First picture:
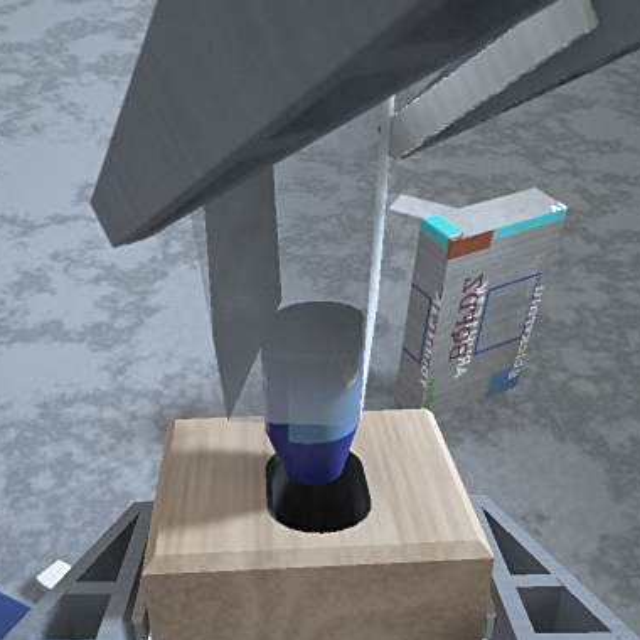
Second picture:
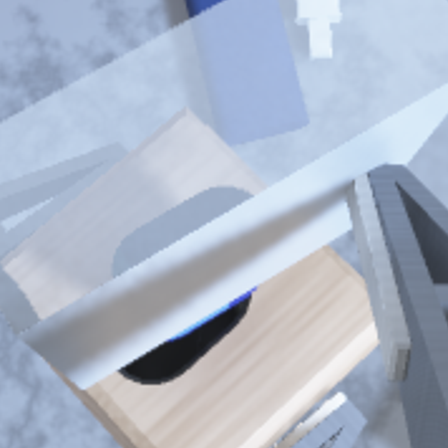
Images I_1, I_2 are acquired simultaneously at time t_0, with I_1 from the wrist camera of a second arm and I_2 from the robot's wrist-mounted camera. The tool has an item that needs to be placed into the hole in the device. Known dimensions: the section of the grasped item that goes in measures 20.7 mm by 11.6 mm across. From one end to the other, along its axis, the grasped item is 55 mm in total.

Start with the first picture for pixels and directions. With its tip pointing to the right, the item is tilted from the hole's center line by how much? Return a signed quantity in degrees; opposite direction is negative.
0
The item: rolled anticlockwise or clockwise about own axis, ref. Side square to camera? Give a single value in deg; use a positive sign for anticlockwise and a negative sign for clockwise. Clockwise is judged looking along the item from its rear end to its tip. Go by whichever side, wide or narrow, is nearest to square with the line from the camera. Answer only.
-7
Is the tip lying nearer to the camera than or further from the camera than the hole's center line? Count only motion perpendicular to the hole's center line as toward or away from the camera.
Further
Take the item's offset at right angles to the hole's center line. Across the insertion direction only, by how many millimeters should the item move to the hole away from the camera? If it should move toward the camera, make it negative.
-2.0 mm
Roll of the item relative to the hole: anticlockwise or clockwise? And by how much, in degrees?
11 degrees clockwise
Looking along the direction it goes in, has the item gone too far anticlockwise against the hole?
No
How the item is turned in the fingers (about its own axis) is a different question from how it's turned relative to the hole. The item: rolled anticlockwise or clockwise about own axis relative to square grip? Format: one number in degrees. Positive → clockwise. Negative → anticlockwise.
-32
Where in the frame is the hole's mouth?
(316, 484)
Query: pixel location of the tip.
(315, 459)
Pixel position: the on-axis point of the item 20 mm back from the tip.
(313, 316)
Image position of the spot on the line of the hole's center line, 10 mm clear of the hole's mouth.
(316, 418)
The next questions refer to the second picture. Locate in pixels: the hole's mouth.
(176, 312)
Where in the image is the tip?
(188, 296)
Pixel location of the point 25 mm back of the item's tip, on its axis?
(195, 229)
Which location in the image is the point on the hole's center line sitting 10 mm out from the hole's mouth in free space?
(178, 290)
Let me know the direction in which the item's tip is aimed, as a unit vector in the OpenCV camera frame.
[0.02, 0.39, 0.92]
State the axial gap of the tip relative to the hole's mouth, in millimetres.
2.8
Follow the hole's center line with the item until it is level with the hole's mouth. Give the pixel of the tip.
(187, 302)
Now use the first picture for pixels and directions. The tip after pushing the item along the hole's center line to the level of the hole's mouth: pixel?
(315, 476)
